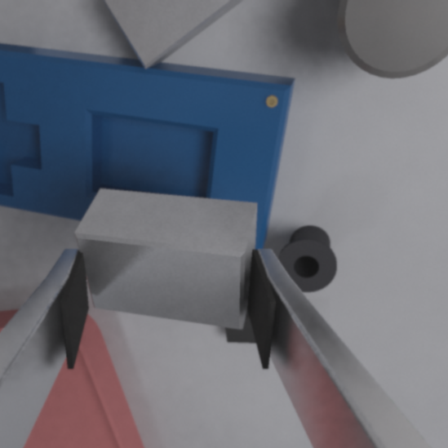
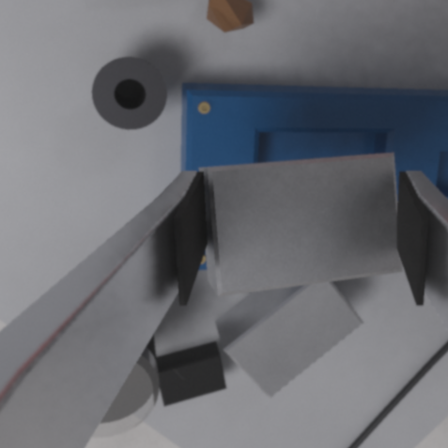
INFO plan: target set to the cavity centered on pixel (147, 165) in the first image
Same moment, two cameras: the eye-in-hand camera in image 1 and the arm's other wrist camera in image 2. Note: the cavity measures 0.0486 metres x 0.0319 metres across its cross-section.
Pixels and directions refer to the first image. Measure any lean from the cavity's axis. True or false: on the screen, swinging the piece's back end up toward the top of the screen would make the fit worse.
False
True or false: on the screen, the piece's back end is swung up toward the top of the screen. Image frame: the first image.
False
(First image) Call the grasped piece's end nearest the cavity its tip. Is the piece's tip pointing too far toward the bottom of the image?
No
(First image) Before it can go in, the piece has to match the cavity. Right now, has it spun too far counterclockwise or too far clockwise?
counterclockwise
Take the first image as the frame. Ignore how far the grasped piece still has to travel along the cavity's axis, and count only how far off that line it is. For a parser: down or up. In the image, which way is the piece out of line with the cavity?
down
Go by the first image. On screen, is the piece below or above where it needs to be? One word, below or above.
below
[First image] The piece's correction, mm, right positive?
-26.2 mm
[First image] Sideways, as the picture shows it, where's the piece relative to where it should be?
Too far right
